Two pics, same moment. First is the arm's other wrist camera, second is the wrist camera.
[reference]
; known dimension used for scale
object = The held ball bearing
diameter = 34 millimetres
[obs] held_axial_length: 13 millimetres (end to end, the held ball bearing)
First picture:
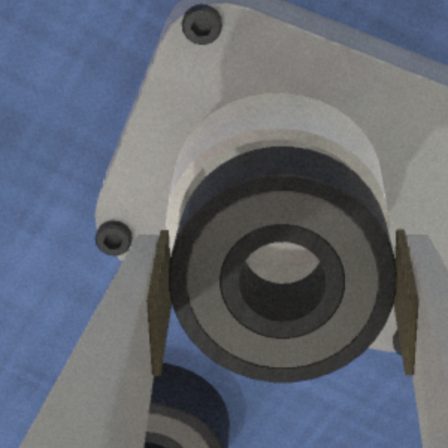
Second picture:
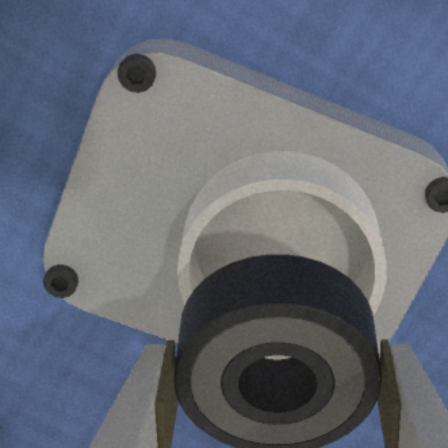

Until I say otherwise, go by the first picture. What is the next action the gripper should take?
Tilt the held ball bearing's back end 9.4 deg to the far side, pivoting on its leading end. Move the held ball bearing 0.9 mm left and 4.4 mm to the far side. Then push it straight in.
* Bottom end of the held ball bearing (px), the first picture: (282, 246)
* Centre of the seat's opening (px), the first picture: (277, 228)
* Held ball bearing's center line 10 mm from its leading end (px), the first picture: (282, 273)
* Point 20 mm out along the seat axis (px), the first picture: (277, 296)
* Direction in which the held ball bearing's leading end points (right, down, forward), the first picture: [0.02, -0.28, 0.96]
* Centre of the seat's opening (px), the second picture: (281, 275)
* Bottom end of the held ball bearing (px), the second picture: (277, 332)
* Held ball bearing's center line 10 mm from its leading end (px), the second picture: (277, 371)
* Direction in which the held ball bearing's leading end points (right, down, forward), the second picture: [0.00, -0.57, 0.82]
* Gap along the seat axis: 12.6 mm
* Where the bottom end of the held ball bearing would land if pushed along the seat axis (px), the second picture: (277, 296)
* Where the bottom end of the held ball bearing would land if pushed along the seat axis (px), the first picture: (282, 206)
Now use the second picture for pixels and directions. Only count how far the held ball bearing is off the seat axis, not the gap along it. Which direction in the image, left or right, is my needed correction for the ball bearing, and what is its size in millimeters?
Right, 0.9 mm
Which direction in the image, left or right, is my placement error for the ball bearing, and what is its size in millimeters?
Left, 0.9 mm
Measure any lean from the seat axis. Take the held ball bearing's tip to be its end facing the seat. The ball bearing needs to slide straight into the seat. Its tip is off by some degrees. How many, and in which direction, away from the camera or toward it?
9.4 degrees, toward the camera.
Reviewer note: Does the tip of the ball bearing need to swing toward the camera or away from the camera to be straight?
The tip needs to swing 9.4° away from the camera.
